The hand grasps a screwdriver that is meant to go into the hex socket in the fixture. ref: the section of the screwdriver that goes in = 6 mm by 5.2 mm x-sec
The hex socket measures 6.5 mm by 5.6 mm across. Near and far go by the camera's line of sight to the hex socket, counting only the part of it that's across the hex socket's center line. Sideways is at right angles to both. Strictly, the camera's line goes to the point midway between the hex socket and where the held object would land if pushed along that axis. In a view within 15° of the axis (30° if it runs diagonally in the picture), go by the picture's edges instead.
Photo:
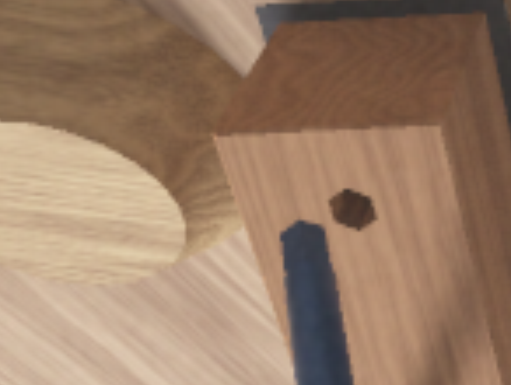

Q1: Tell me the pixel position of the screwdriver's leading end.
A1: [304, 238]
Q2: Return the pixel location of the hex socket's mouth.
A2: [352, 209]
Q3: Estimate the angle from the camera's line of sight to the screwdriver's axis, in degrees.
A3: 31
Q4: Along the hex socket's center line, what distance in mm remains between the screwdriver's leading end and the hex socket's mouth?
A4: 8 mm
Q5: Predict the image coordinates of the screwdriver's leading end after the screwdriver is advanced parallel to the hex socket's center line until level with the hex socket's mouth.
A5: [321, 203]
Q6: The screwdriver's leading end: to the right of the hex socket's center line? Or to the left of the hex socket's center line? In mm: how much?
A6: 4 mm left
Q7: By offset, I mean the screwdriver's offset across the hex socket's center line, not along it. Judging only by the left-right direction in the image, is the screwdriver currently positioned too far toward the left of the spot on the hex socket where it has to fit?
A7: Yes
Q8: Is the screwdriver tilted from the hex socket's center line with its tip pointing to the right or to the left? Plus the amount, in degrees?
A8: 16° left
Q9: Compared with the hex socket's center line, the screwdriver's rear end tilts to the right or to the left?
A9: Right
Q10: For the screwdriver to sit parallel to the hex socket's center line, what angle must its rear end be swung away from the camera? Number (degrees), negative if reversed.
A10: 10
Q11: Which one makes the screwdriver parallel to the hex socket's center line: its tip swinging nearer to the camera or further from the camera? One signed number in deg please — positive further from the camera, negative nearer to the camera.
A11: -10
